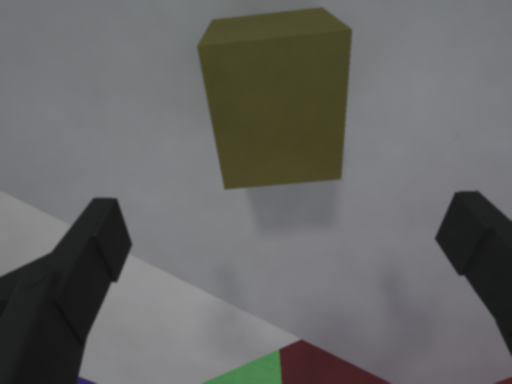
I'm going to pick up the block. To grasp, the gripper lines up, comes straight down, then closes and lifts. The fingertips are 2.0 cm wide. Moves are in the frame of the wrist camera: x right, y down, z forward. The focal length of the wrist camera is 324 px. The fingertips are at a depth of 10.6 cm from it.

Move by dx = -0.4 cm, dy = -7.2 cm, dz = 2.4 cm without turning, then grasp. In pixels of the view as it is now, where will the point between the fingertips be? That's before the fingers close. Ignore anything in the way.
(269, 33)

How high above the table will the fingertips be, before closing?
2.5 cm

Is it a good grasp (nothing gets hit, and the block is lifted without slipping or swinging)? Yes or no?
Yes

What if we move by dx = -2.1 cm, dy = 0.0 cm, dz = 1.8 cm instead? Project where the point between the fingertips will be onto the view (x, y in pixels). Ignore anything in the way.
(226, 215)

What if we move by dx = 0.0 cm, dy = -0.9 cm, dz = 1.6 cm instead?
(281, 191)
